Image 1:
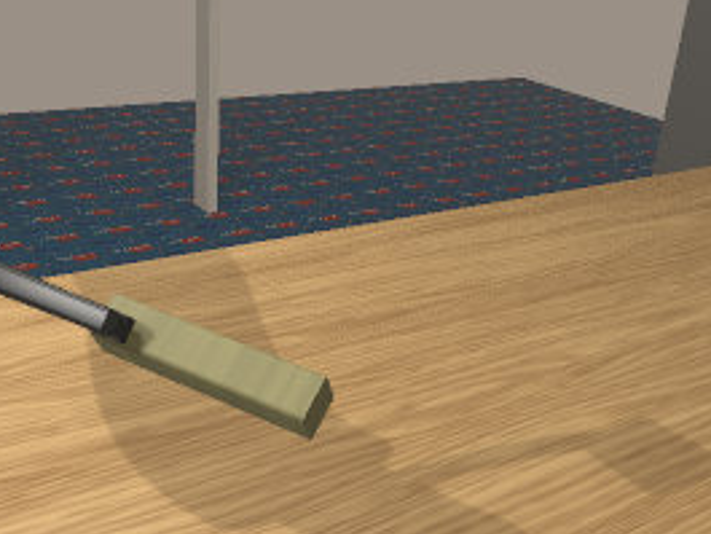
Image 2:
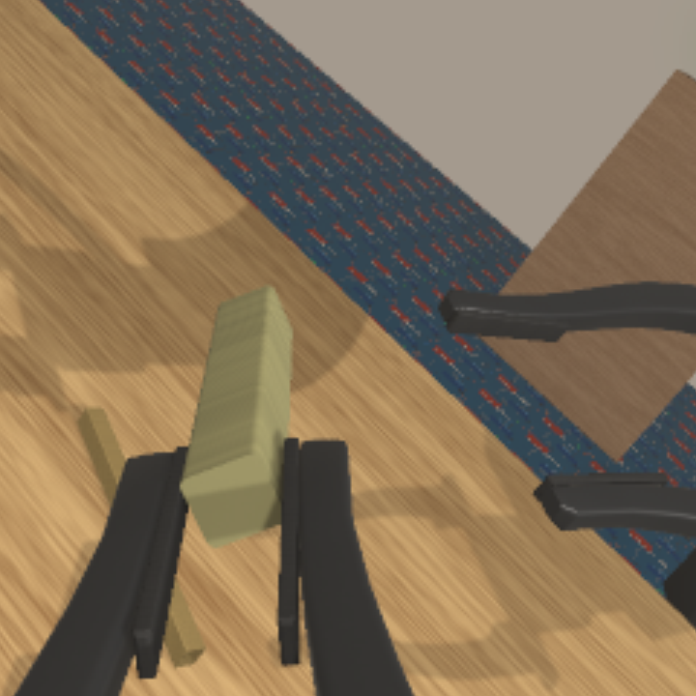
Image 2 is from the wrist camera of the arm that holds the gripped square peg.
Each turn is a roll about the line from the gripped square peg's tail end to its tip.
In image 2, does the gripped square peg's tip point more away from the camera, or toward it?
Away
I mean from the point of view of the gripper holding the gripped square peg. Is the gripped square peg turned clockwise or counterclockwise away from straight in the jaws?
Counterclockwise
